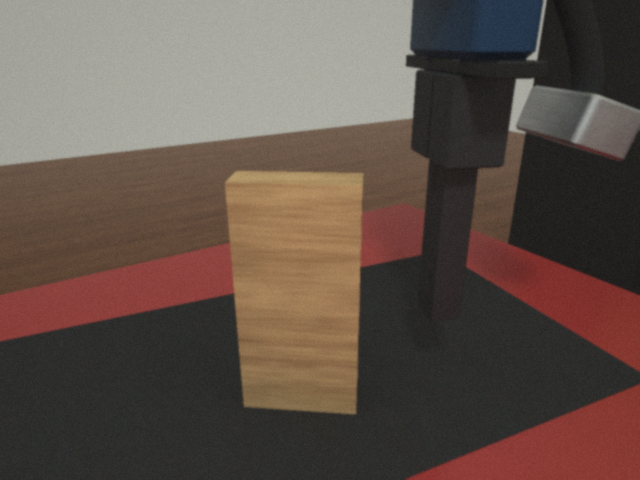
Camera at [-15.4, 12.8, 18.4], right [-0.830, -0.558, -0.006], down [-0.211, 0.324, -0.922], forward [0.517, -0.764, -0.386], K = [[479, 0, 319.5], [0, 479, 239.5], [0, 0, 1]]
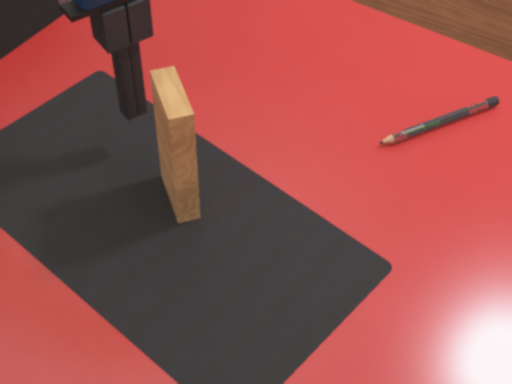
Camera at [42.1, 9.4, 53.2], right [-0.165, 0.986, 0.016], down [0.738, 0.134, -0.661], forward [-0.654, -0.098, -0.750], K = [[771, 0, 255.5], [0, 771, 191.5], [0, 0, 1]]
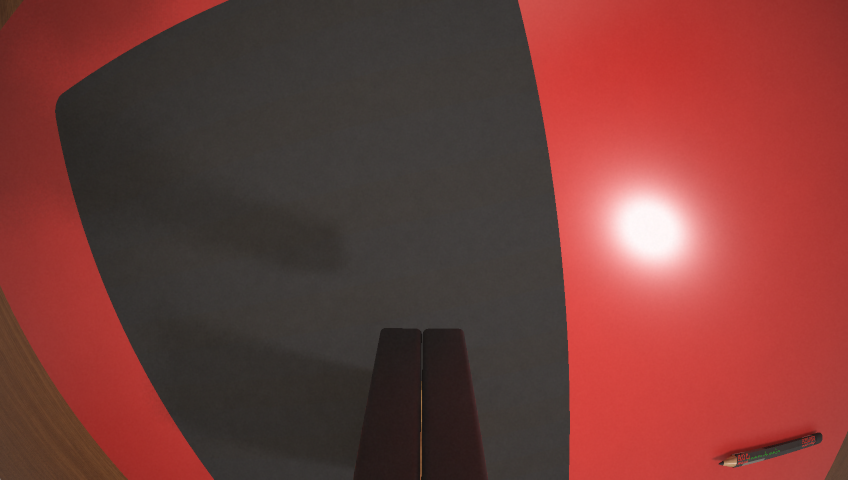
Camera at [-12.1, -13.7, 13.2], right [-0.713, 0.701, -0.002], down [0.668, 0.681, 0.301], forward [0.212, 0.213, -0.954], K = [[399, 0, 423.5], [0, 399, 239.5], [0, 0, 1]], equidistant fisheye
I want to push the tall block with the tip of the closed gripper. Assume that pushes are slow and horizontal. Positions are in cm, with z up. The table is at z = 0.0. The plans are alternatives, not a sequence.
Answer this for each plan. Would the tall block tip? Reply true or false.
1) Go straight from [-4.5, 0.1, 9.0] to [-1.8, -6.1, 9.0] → true
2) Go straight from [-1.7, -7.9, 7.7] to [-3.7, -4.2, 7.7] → true
